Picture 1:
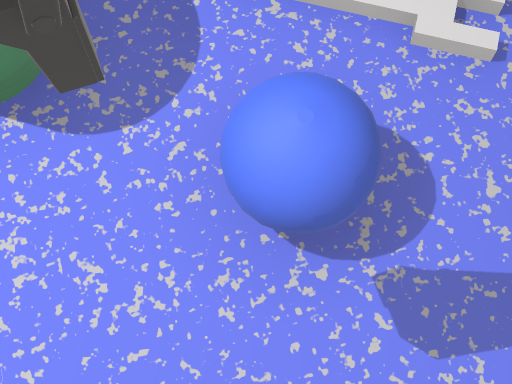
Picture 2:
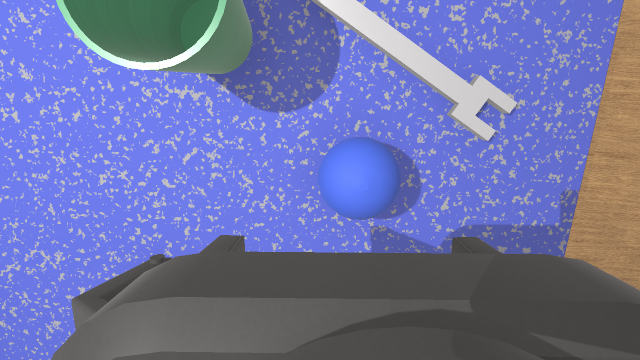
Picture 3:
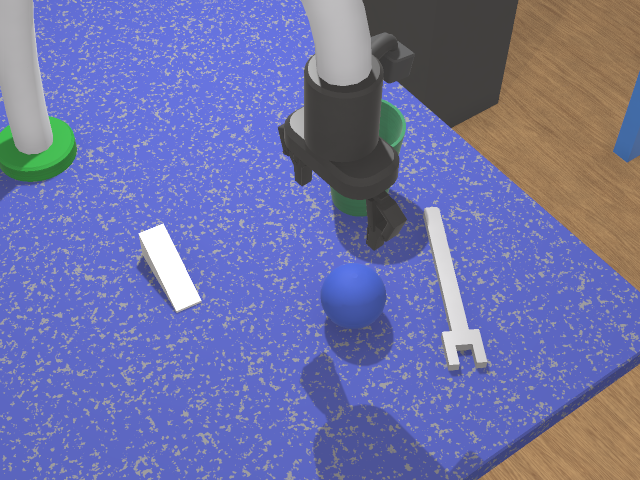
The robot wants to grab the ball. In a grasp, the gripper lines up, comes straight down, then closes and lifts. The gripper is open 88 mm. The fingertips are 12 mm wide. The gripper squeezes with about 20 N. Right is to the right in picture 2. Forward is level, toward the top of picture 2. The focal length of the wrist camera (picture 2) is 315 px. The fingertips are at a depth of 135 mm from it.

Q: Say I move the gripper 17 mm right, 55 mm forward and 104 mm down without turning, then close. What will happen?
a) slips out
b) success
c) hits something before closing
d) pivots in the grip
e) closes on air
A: e
